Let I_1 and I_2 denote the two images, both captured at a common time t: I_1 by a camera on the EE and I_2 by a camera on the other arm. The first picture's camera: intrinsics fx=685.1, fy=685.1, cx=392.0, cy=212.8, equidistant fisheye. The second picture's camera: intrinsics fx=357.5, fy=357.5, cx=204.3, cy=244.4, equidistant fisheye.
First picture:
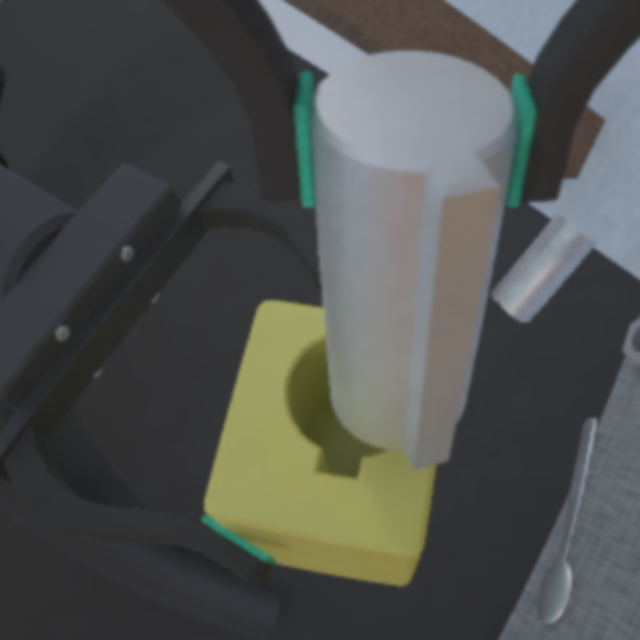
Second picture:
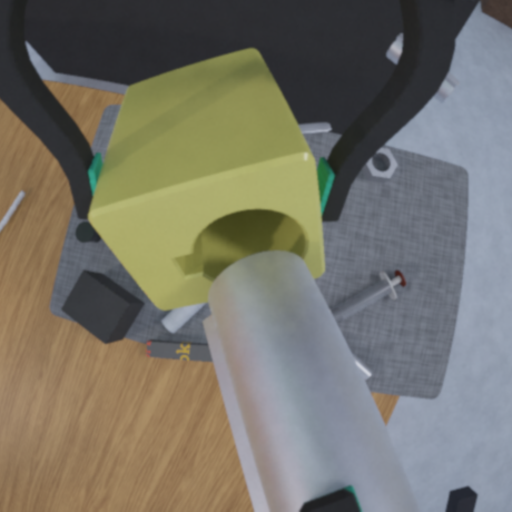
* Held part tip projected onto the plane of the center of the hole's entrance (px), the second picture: [256, 274]
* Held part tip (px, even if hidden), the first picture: [398, 393]
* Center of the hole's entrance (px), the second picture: [250, 252]
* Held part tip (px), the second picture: [257, 285]

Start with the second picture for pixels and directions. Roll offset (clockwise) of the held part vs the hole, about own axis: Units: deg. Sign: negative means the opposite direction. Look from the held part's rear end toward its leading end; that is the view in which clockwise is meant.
-28

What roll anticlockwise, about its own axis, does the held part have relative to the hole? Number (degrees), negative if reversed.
28

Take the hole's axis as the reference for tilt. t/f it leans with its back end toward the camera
true
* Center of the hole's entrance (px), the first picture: [354, 390]

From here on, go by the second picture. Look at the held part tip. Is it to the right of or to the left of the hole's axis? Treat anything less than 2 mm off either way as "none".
none

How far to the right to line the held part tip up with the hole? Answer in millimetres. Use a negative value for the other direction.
-0.7
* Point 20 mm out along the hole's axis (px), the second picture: [259, 307]
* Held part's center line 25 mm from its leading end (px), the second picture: [283, 349]
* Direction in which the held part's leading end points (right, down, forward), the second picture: [-0.22, -0.68, 0.70]

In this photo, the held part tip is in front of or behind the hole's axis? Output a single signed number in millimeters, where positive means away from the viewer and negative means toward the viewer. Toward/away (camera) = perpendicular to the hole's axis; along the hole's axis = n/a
11.7

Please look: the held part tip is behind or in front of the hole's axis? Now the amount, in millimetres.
11.7 mm behind
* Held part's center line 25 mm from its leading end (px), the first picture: [401, 335]
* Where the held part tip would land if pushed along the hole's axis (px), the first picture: [398, 399]
